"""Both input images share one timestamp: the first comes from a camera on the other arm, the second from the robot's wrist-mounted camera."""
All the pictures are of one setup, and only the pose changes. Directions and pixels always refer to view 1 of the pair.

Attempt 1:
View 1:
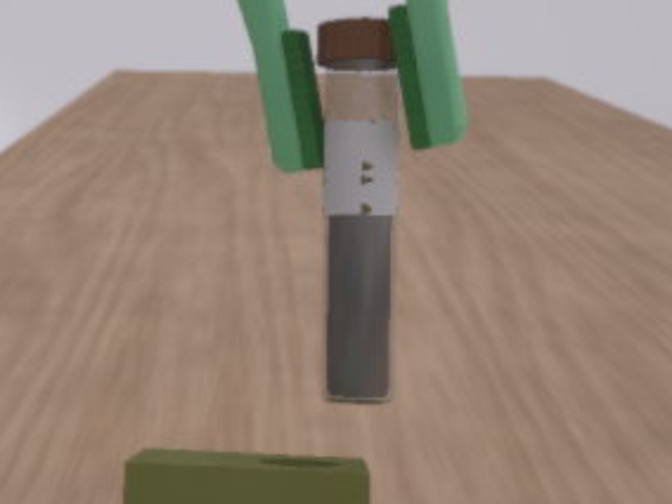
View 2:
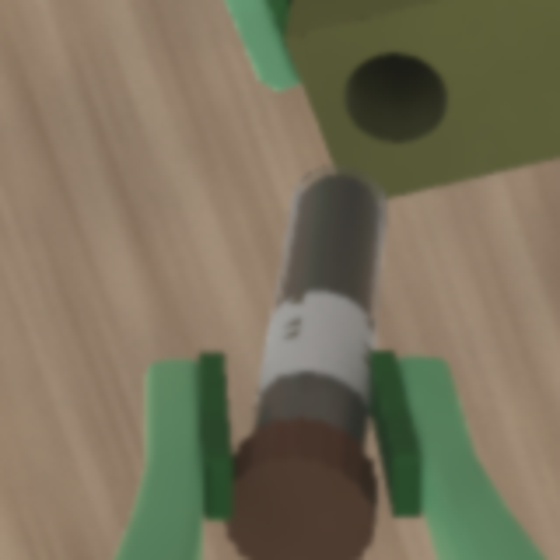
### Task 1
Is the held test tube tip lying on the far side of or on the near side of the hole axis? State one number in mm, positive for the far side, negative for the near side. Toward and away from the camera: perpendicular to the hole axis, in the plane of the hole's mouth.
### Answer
6.1
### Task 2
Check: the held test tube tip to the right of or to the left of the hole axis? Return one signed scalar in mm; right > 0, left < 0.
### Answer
7.7
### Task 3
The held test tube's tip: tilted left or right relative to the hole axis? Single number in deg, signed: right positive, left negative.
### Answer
1
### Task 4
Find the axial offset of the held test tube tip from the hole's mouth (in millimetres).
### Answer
8.3

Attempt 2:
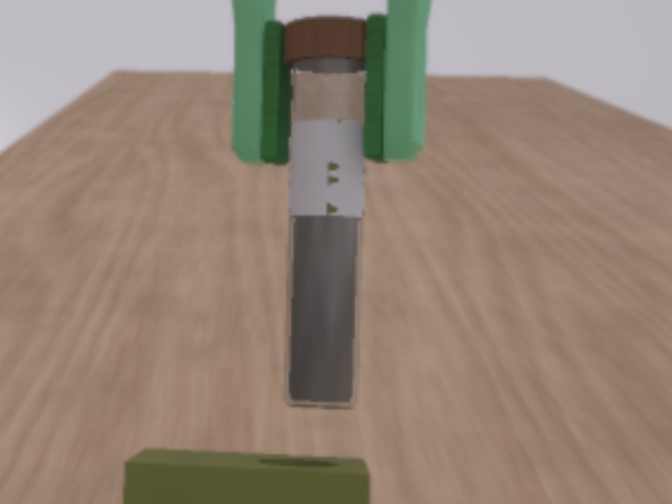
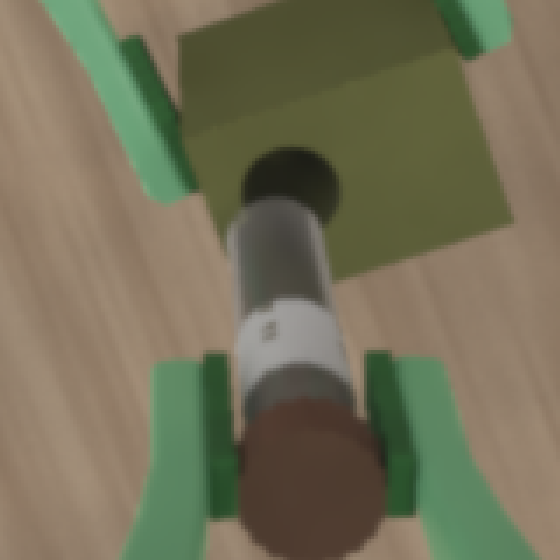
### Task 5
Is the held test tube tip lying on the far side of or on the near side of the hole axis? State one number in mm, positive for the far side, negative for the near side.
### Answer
1.1
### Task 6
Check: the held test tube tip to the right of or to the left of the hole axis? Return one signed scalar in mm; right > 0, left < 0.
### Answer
2.7
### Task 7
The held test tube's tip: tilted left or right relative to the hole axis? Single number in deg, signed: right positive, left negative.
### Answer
0
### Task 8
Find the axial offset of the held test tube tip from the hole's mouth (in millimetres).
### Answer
7.5

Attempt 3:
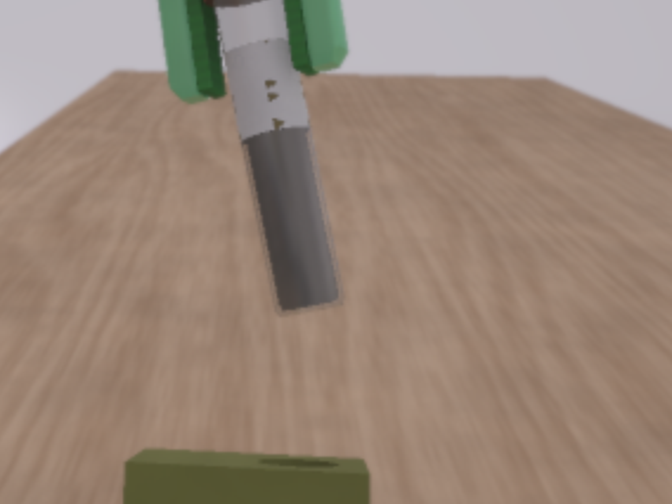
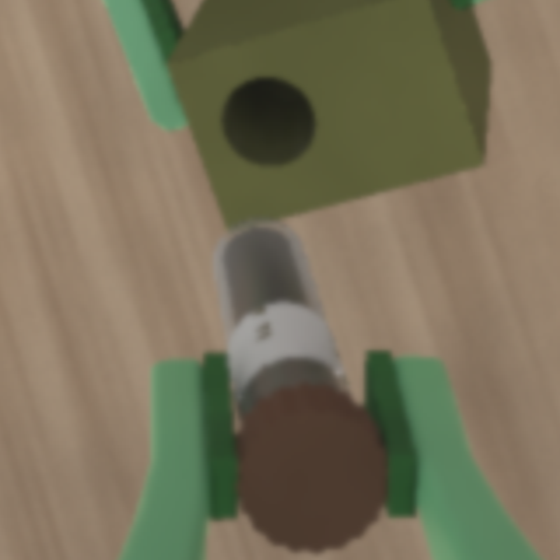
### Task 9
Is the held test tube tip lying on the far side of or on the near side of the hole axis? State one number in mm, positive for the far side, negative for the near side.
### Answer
8.2
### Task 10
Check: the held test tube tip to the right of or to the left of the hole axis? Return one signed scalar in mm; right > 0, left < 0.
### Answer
1.1
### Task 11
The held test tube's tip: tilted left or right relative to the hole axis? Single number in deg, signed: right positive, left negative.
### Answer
13
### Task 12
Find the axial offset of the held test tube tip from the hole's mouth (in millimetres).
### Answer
20.4

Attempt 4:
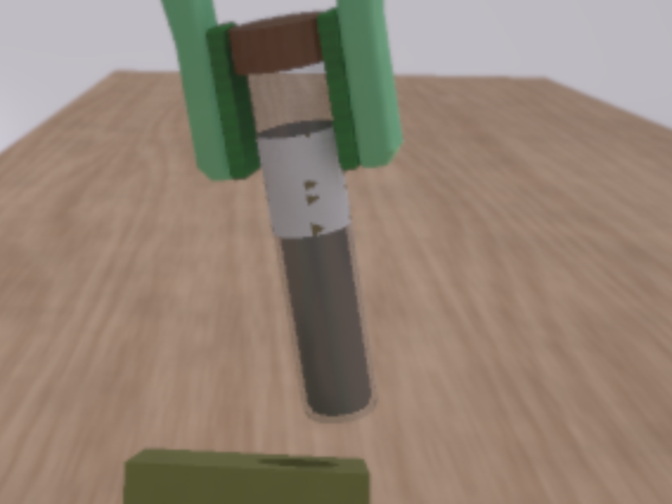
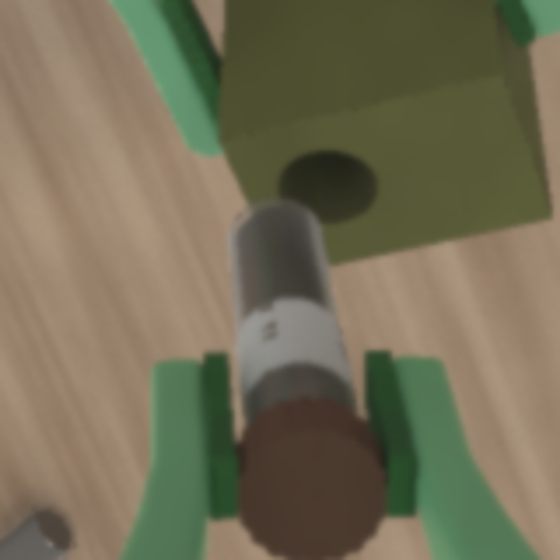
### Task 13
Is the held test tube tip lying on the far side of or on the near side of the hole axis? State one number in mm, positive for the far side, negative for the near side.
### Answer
-1.4
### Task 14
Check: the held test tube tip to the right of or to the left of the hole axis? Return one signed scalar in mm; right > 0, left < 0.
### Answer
5.5
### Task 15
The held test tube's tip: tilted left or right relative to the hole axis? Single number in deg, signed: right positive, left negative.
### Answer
10
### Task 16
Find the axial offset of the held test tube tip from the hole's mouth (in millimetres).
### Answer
7.3

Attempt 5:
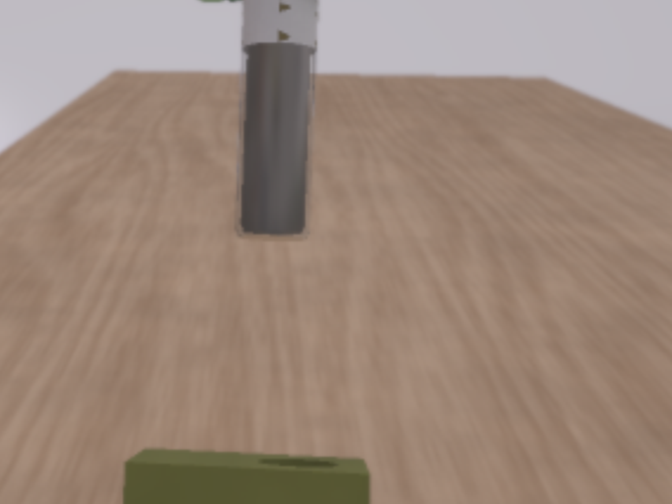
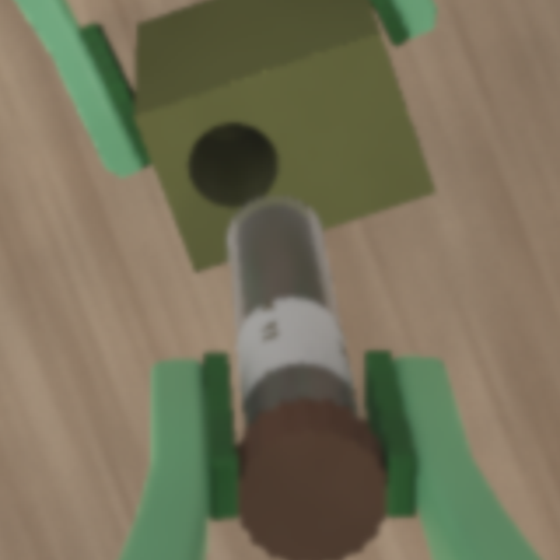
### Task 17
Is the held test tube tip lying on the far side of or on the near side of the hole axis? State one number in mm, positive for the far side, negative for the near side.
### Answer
-2.5
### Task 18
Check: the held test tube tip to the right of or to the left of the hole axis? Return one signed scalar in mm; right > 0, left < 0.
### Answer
-4.4
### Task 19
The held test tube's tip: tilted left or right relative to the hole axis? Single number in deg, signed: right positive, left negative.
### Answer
0
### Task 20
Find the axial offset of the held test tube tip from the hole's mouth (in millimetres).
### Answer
29.7
